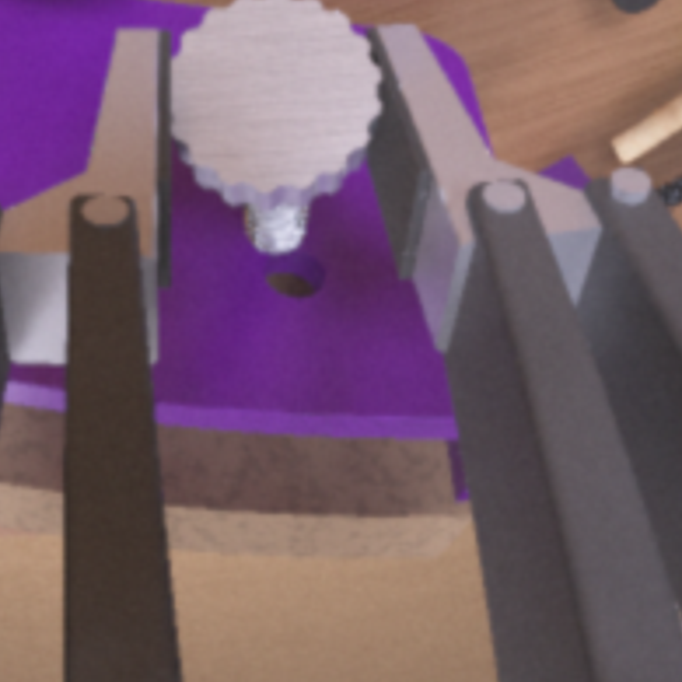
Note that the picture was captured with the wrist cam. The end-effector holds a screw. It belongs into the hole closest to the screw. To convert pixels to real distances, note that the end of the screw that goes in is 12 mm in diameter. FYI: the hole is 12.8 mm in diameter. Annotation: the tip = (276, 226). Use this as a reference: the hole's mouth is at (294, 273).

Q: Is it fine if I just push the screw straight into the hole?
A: Not yet. Swing the screw's rear end 4° right and 29° to the far side, pivoting on its tip. Move the screw 7 mm right and 7 mm to the near side. Then slide it straight in.

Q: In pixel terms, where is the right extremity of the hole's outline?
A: (325, 282)

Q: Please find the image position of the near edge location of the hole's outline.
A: (287, 296)

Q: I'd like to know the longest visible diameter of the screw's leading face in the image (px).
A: 57

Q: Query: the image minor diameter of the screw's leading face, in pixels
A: 53

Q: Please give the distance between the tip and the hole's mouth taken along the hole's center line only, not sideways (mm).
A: 4

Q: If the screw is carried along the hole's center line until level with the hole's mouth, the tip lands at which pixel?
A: (272, 239)

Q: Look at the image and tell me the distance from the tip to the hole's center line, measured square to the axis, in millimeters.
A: 10
